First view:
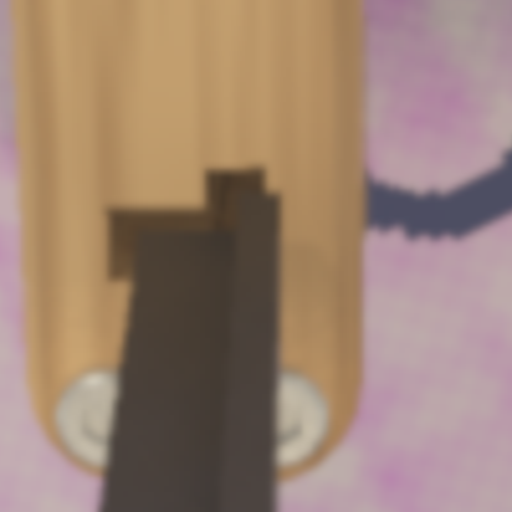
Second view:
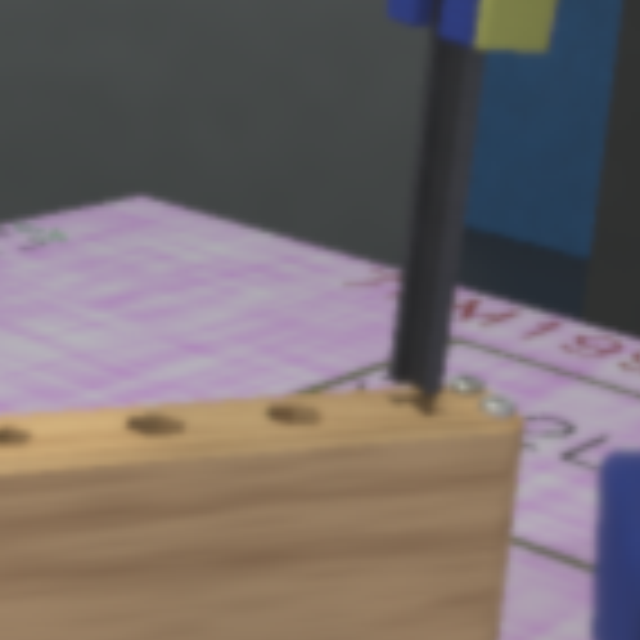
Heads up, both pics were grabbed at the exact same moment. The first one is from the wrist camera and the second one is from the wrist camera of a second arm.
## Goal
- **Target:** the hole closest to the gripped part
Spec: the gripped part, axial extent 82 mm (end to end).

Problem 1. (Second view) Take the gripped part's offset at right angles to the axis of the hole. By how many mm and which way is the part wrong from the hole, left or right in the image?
0.8 mm left
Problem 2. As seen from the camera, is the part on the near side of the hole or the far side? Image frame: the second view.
far
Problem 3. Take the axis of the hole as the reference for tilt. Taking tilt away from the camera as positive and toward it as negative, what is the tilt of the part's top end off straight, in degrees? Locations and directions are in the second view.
+2°
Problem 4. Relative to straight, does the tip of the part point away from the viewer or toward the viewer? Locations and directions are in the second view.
toward
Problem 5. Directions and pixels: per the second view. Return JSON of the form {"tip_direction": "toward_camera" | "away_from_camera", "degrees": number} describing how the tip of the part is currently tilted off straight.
{"tip_direction": "toward_camera", "degrees": 2}
